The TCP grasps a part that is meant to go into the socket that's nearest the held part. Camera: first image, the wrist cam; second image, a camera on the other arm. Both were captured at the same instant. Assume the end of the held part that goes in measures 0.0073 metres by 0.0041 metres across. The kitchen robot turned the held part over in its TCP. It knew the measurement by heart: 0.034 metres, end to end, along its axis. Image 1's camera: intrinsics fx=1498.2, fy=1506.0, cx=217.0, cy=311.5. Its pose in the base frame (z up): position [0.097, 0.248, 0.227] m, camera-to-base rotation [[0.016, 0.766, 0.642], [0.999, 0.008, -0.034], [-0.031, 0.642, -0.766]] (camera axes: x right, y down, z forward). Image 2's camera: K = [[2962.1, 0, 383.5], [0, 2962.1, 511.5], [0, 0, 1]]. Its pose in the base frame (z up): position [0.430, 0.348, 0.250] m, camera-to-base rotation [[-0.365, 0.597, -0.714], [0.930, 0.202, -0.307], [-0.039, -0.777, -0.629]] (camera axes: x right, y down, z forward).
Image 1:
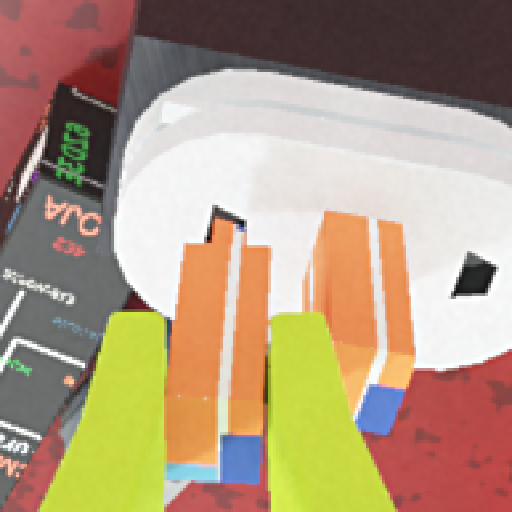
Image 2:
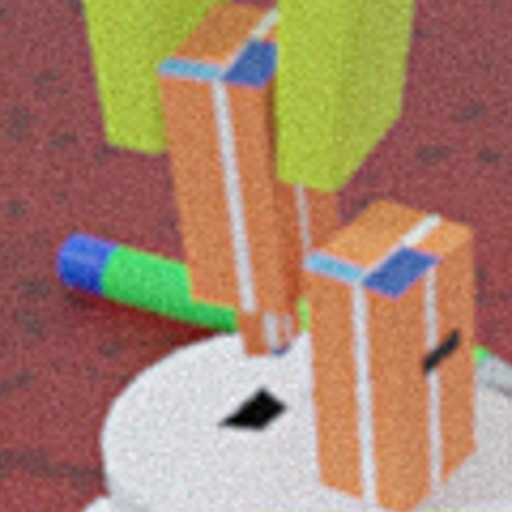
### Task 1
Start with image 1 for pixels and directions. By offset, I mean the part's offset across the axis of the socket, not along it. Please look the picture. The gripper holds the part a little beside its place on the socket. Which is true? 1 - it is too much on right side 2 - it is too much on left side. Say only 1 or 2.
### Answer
1

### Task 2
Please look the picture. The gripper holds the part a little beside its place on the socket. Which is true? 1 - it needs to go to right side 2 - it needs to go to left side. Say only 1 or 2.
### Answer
2

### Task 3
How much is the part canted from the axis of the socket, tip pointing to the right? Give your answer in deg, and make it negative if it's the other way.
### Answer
+2

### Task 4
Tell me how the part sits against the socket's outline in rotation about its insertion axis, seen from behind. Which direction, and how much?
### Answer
Counterclockwise, 11 degrees

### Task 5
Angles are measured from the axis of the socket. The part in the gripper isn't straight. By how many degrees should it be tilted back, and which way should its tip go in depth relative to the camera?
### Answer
2°, tip away from the camera

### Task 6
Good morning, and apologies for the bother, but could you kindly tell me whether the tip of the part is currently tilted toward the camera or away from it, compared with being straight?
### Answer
Toward

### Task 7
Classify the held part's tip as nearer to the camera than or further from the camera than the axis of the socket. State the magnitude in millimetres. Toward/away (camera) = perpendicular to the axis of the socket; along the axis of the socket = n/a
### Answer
3.8 mm nearer

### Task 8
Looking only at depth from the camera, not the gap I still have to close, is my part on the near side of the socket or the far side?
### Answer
It's on the near side.
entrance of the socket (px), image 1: (225, 232)
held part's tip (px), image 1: (230, 240)
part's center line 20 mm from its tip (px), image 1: (221, 349)
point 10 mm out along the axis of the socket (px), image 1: (223, 280)
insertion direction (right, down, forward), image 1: [0.03, -0.64, 0.77]
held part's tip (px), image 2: (276, 341)
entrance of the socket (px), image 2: (257, 412)
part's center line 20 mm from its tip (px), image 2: (254, 174)
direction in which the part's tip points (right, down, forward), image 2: [0.08, 0.76, 0.64]
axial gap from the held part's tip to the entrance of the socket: 6.5 mm
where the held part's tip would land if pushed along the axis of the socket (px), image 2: (280, 393)
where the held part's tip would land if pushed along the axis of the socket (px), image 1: (232, 209)
